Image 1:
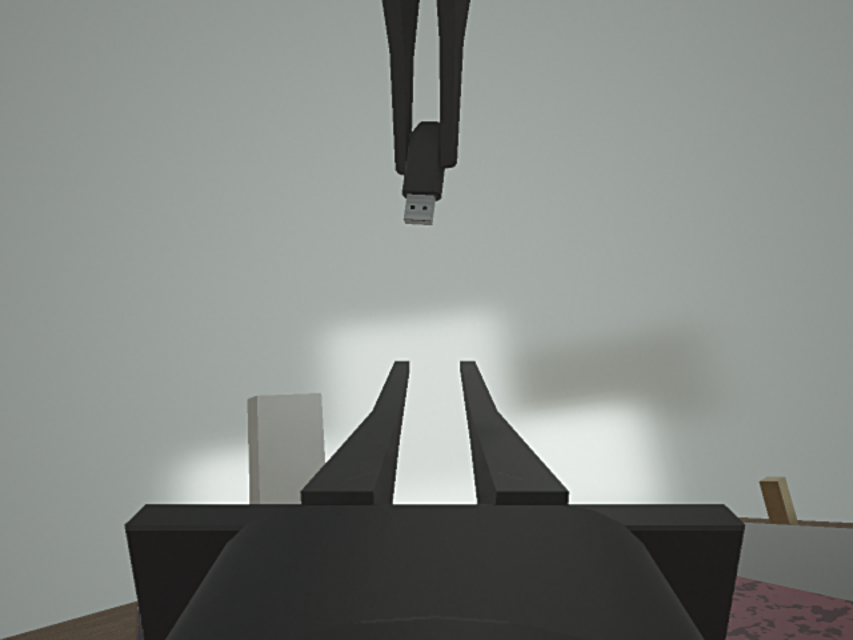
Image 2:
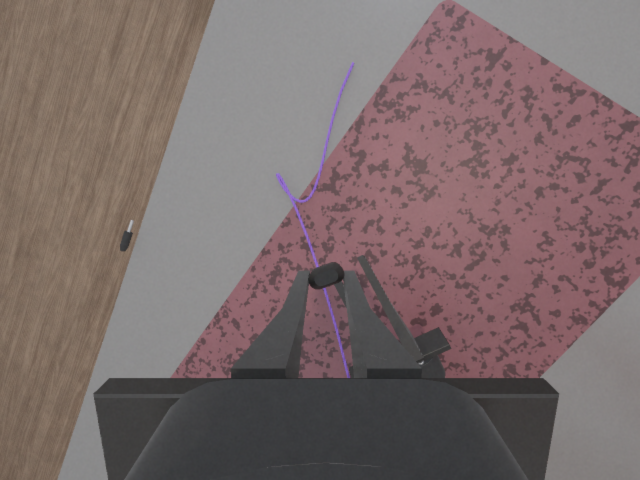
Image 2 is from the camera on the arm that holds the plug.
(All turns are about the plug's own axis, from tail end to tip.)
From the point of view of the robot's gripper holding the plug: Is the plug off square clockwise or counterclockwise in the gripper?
Counterclockwise
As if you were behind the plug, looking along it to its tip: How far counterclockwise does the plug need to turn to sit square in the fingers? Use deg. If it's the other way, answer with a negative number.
-19
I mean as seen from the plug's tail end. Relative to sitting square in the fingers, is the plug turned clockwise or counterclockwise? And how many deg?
Counterclockwise, 19°
